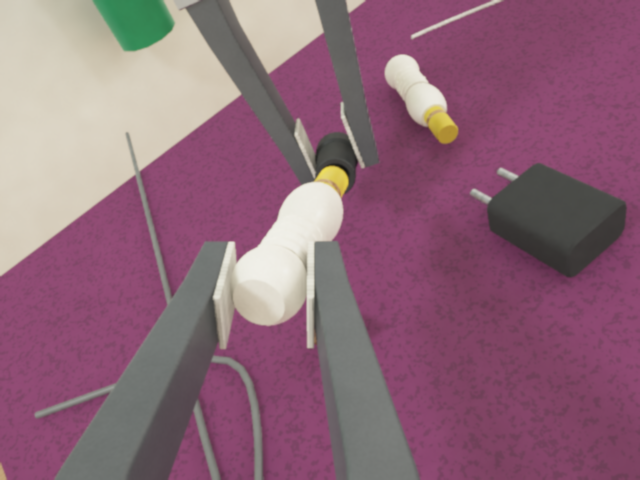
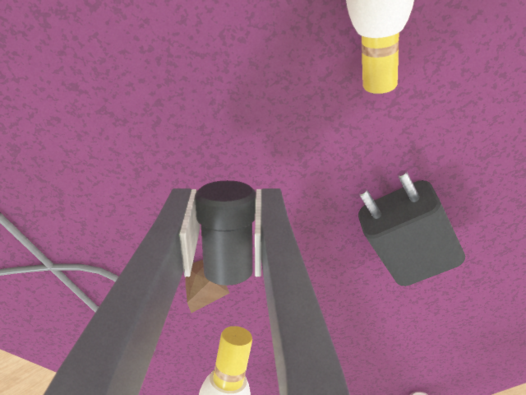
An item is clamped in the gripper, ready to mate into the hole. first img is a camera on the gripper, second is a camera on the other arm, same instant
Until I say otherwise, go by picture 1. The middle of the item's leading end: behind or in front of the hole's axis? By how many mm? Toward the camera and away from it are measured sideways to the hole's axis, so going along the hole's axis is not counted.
in front, 9.2 mm
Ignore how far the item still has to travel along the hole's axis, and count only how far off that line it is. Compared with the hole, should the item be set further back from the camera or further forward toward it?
Further back
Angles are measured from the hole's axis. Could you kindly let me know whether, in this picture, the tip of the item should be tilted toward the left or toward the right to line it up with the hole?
The tip should be tilted toward the left.
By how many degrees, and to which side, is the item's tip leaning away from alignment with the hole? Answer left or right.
12 degrees, right
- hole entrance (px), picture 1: [335, 177]
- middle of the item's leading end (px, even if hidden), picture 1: [333, 180]
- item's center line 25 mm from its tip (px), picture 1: [318, 204]
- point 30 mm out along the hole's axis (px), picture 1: [333, 205]
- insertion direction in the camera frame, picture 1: [0.06, -0.49, 0.87]
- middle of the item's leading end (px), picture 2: [237, 335]
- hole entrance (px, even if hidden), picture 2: [228, 271]
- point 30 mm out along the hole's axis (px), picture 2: [230, 331]
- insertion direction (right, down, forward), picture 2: [0.00, -0.91, -0.41]
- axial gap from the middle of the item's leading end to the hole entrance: 24.5 mm
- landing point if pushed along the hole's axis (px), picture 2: [235, 284]
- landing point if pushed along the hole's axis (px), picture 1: [335, 159]
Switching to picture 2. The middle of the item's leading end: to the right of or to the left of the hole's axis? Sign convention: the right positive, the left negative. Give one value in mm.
+2.6
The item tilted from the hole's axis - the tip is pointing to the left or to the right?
right
